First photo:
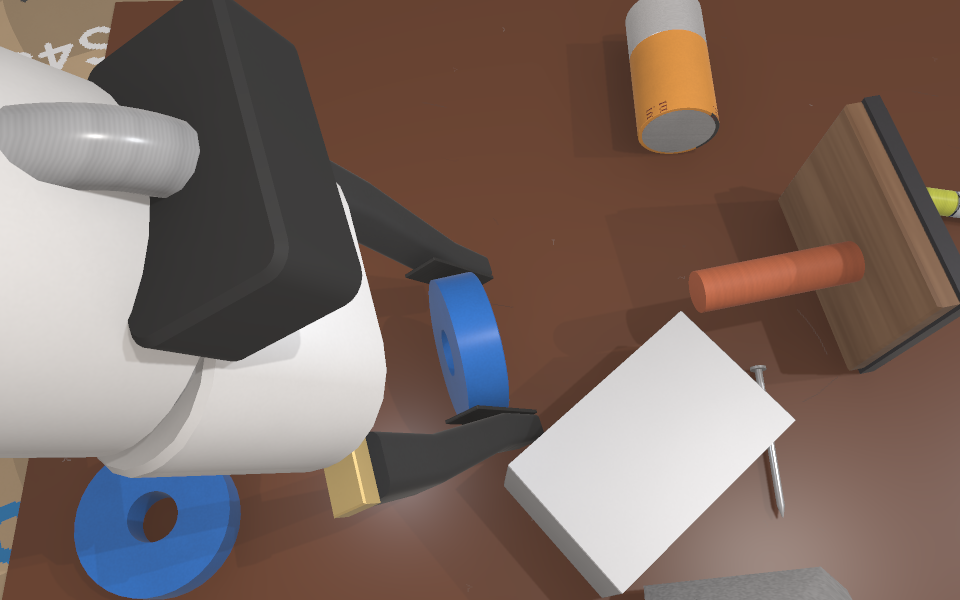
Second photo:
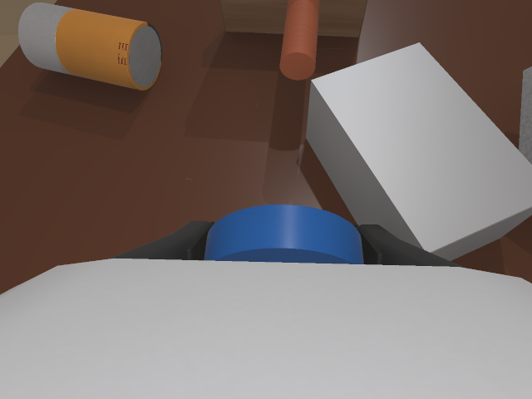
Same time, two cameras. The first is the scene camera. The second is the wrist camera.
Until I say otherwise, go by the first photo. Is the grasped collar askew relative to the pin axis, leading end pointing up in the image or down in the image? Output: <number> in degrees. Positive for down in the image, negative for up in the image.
-2

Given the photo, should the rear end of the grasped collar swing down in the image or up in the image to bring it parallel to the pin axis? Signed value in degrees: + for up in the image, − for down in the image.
2

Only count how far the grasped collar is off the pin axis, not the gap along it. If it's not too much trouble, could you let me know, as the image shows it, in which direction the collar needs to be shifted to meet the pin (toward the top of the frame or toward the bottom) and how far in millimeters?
Toward the top of the frame, 3.4 mm

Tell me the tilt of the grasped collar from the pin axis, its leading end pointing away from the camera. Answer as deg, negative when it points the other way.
6

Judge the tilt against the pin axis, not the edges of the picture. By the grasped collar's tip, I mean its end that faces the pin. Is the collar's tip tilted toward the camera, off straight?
No.

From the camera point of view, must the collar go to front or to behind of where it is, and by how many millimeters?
To front, 7.4 mm

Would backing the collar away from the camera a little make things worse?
Yes
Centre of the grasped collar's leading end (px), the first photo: (485, 343)
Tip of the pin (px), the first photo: (697, 292)
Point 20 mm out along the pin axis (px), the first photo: (642, 302)
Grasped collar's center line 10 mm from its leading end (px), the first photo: (458, 350)
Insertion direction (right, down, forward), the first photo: [0.98, -0.19, 0.09]
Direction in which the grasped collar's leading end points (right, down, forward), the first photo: [0.96, -0.22, 0.20]
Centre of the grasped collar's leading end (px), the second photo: (283, 244)
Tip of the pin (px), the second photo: (297, 66)
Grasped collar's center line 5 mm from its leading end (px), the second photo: (283, 257)
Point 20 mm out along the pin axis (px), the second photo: (293, 103)
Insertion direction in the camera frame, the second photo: [0.11, -0.88, 0.46]
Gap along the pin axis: 75.6 mm
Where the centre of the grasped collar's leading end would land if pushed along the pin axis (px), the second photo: (298, 81)
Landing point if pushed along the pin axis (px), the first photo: (691, 303)

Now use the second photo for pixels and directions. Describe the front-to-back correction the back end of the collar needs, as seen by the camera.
Leaning away from the camera

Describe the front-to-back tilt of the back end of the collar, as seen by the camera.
Leaning toward the camera
